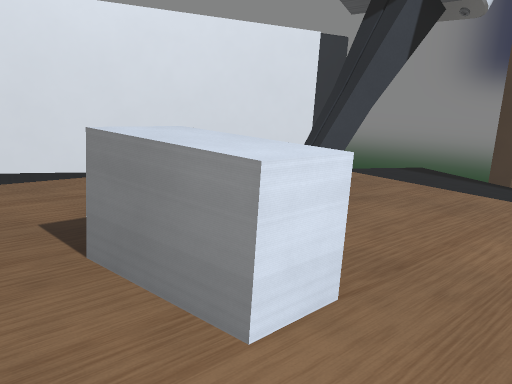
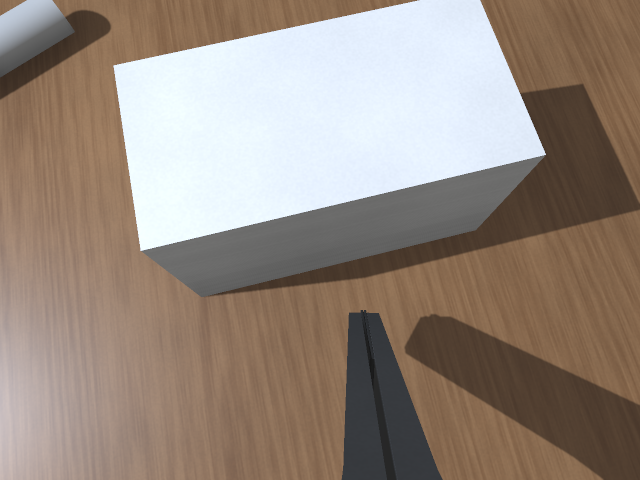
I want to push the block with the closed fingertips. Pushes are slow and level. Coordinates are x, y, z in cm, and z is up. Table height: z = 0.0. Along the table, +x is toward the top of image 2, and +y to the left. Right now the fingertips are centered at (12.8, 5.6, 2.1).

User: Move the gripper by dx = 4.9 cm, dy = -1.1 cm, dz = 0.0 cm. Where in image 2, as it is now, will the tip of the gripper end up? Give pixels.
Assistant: (393, 168)

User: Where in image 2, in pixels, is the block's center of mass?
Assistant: (322, 160)

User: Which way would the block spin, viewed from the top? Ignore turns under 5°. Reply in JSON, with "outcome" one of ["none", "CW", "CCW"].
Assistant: {"outcome": "CCW"}

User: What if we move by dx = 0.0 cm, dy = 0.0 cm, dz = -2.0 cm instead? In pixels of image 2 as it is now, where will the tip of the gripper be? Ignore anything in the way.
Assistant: (357, 338)

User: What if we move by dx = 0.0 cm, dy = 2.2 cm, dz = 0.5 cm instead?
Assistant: (281, 329)

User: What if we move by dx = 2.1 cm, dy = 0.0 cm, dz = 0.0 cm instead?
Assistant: (360, 257)

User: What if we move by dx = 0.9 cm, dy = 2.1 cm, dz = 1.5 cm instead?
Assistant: (282, 287)

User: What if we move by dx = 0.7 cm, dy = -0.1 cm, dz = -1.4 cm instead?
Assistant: (360, 312)
